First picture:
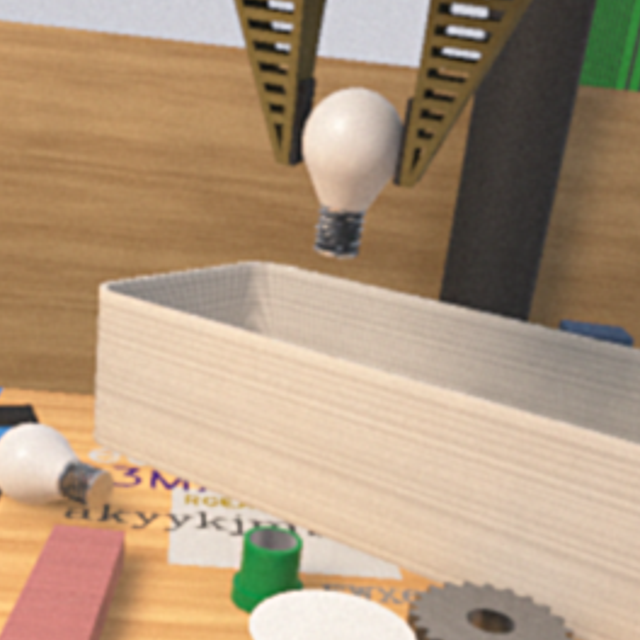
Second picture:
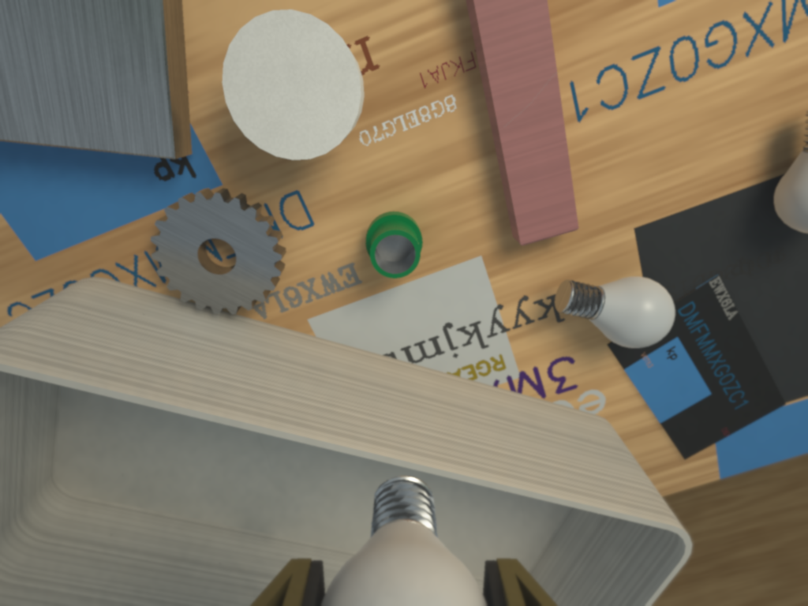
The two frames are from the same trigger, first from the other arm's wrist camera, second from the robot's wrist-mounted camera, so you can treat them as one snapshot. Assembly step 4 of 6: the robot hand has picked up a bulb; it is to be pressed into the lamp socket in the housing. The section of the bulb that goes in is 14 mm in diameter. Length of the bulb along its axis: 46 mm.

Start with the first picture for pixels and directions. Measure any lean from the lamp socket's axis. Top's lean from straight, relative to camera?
5° toward the camera.

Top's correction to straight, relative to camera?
5° away from the camera.

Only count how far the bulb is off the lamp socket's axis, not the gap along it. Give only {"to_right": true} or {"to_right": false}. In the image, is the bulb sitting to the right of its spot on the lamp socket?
{"to_right": true}

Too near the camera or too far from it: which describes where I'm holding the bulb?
Too far from it.

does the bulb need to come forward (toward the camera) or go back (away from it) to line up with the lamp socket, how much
forward, 31.3 mm
